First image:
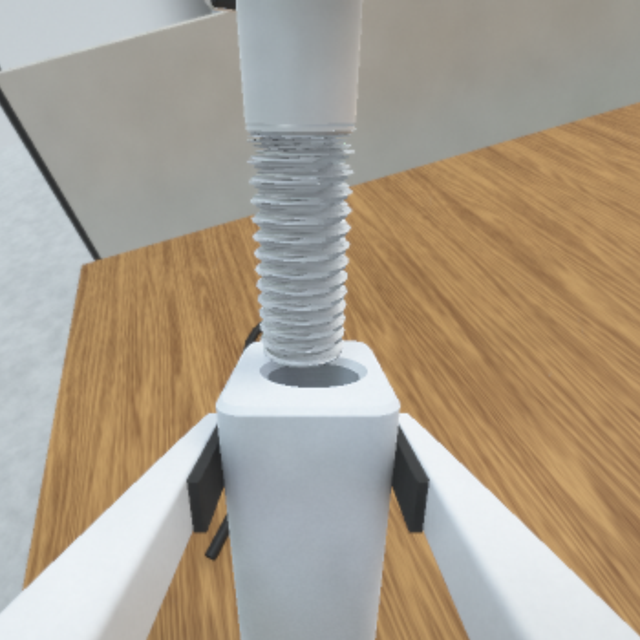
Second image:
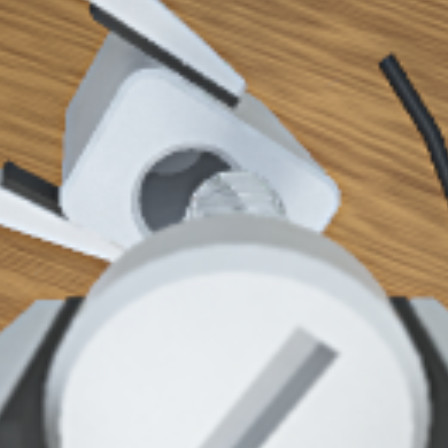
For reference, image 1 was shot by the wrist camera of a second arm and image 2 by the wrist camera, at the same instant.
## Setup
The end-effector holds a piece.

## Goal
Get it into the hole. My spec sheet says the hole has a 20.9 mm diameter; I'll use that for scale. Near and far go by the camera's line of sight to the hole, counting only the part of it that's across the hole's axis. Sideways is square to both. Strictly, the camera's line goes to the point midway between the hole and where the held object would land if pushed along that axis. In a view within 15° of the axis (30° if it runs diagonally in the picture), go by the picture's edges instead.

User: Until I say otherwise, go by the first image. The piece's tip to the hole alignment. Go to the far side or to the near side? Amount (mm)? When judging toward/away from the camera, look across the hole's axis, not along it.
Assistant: near side, 9 mm

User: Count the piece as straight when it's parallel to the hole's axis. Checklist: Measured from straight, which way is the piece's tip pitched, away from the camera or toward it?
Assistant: The tip is pitched 12.2° away from the camera.
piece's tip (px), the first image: (302, 349)
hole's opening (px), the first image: (313, 369)
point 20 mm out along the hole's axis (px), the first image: (314, 275)
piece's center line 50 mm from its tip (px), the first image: (300, 77)
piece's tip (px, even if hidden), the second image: (236, 217)
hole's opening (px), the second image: (191, 202)
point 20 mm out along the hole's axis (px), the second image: (205, 240)
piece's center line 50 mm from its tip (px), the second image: (236, 305)
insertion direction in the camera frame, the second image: [-0.17, -0.48, 0.86]
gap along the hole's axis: 2 mm
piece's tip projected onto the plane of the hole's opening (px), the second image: (234, 213)
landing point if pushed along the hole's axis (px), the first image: (302, 358)
